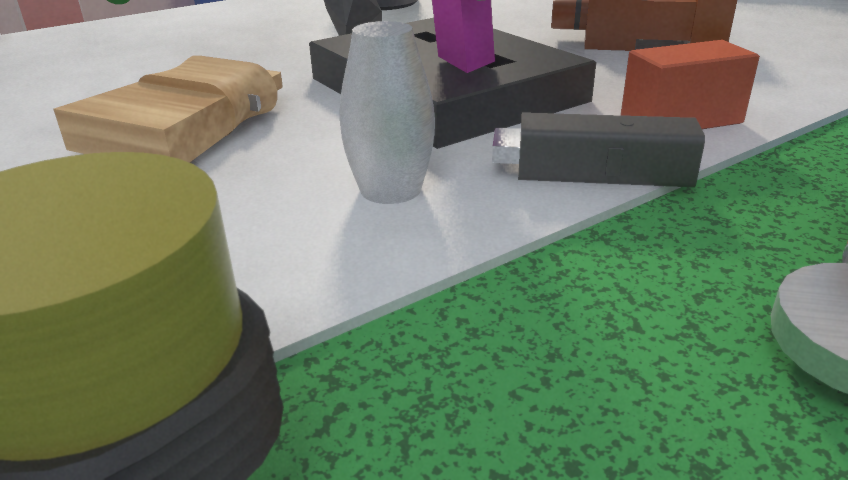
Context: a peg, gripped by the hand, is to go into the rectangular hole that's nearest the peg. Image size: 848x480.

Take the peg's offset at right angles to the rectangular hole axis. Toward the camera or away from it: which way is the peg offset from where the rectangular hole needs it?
Toward

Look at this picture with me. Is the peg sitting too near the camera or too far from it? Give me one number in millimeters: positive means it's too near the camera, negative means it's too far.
+5 mm

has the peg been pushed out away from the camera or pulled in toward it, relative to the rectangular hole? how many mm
pulled in toward the camera, 5 mm

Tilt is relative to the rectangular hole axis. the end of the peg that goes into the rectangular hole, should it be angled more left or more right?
left

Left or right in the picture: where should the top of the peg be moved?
Right

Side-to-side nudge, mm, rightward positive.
6 mm

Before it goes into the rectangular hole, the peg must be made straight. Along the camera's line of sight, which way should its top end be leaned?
Away from the camera

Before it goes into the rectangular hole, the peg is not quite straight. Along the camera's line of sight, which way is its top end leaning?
Toward the camera
